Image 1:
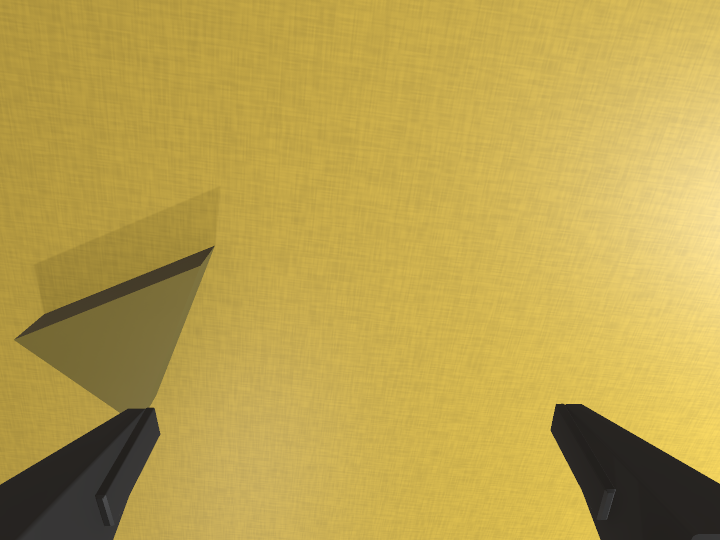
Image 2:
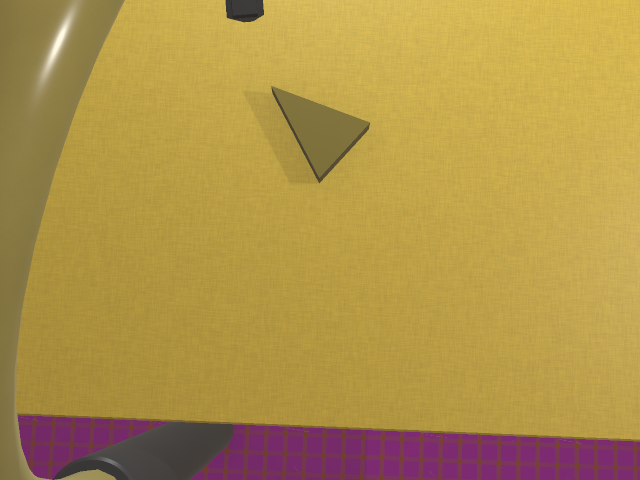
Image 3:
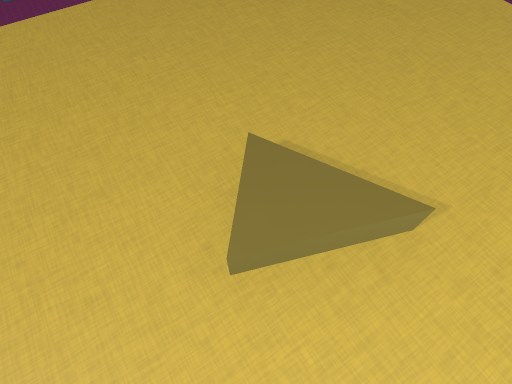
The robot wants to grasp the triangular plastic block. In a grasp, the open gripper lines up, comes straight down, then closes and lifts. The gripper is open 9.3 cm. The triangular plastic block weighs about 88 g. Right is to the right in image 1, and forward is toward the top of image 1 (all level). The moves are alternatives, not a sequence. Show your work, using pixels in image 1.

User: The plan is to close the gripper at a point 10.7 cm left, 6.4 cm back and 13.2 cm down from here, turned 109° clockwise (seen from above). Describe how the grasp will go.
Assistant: Open fingertips: (142, 410) and (170, 270)
Their height above the table: 1.2 cm
Way in: a finger hits the triangular plastic block at (160, 281).
Answer: A finger hits the triangular plastic block on the way in.

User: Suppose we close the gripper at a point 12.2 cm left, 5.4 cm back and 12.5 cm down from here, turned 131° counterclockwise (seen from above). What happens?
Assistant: Open fingertips: (40, 273) and (187, 390)
Their height above the table: 1.9 cm
Way in: clear.
The fingers overlap it by 0.7 cm from their tips.
Width at the pads: 5.3 cm
Once gripped, the pads press on it about 20° from head-on.
Weight: about 88 g
Center of mass: (127, 334), 0.1 cm horizontally from the middle of where it's gripped
The pads can hold that.
Answer: It's held firmly, and lifts cleanly.

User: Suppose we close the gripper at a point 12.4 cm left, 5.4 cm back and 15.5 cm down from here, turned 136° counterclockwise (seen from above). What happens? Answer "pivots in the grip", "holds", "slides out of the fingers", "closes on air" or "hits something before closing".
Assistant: Open fingertips: (64, 255) and (203, 355)
Their height above the table: -1.1 cm
Way in: a finger hits the table at (196, 371).
Answer: hits something before closing

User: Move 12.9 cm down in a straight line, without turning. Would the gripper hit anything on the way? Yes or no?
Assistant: Path of the gripper's tip: (356, 418) to (354, 233)
Height above the table: 14.4 cm to 1.5 cm
Nothing is in the way.
Answer: No
